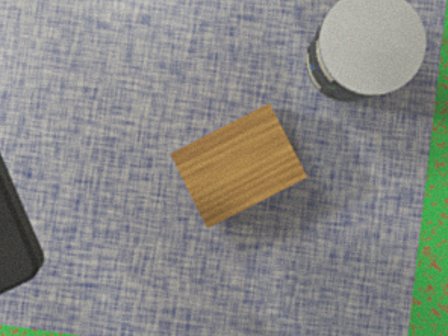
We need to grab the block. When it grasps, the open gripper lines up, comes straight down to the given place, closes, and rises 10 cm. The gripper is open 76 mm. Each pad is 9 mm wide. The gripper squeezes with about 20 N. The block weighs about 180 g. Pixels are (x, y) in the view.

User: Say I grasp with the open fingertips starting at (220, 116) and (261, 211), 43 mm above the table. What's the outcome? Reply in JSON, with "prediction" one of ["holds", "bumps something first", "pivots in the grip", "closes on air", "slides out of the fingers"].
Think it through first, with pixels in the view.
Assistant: Way in: clear.
The fingers overlap it by 23 mm from their tips.
Width at the pads: 58 mm
Once gripped, the pads press on it head-on.
Weight: about 180 g
Center of mass: (239, 162), 3 mm horizontally from the middle of where it's gripped
The pads can hold that.
Answer: {"prediction": "holds"}
